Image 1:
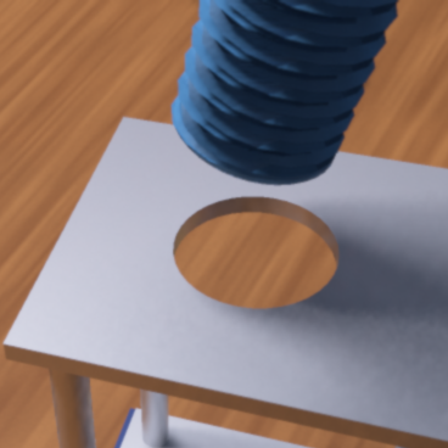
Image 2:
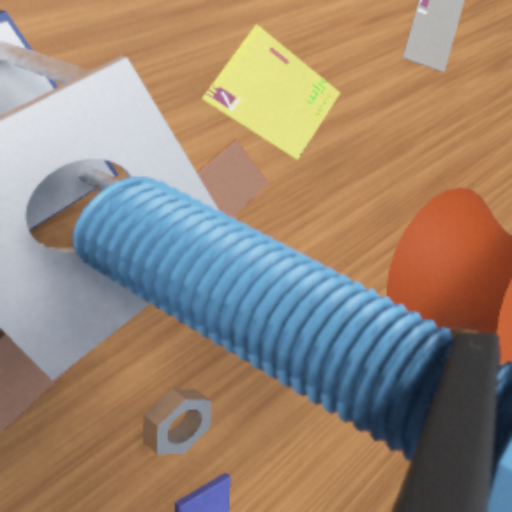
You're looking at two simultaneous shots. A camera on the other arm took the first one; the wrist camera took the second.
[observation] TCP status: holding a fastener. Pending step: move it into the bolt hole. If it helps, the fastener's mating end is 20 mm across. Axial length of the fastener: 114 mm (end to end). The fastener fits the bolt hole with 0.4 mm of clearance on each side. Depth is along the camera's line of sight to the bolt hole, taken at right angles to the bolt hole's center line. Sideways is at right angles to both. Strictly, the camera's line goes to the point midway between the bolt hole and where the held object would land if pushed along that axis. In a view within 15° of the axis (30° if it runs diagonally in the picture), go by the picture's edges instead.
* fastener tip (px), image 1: [253, 134]
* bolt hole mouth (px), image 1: [255, 249]
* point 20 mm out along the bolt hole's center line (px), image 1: [265, 116]
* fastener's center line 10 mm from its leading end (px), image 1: [279, 58]
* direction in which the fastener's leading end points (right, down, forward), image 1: [-0.19, 0.66, 0.73]
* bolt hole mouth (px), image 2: [84, 205]
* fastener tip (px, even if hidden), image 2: [122, 219]
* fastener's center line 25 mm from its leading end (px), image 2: [209, 268]
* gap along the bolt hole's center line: 17 mm
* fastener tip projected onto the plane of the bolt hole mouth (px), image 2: [84, 198]
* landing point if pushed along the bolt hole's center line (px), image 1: [245, 243]
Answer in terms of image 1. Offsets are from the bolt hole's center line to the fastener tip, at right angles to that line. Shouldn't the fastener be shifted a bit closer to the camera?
Yes
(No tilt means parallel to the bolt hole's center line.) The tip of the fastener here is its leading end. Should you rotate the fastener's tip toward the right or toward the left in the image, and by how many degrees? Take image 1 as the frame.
Toward the right, 12.9°
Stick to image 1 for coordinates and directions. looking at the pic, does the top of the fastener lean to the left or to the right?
right
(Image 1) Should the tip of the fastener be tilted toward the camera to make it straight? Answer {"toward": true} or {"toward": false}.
{"toward": false}
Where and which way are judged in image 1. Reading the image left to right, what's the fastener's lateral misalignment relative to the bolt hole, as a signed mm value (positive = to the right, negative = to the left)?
-1 mm
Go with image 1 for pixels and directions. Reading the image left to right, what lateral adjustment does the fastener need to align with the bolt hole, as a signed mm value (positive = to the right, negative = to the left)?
+1 mm
